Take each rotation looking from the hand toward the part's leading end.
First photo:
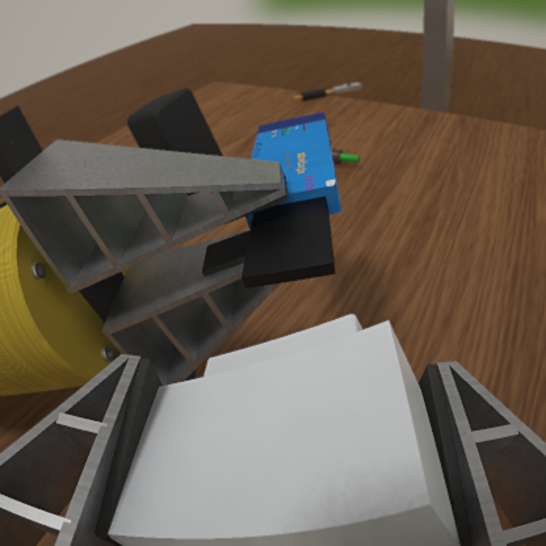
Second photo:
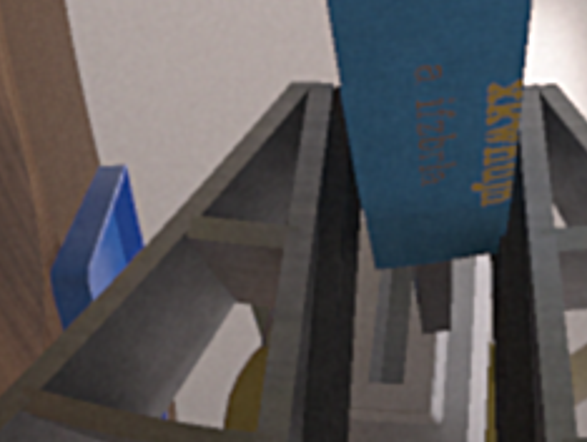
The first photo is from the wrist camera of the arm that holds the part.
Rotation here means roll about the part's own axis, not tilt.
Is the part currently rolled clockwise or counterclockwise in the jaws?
counterclockwise

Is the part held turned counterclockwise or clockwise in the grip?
counterclockwise
